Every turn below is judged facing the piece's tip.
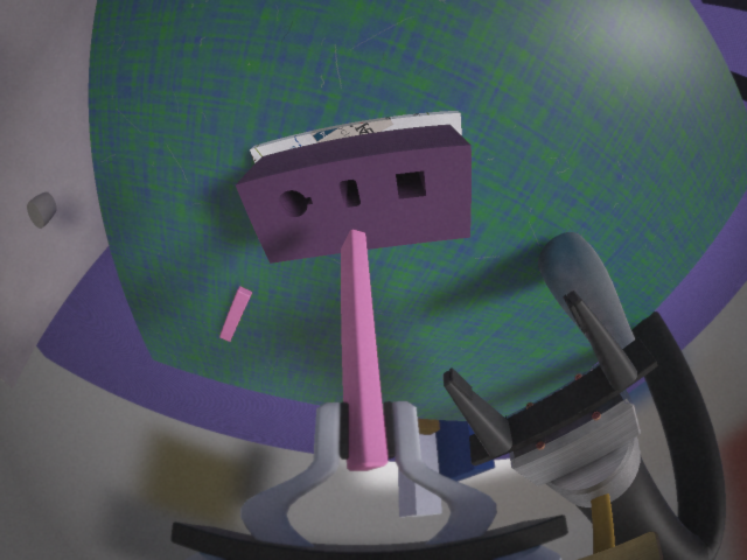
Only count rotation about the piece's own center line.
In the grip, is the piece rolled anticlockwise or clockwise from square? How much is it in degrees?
23 degrees anticlockwise
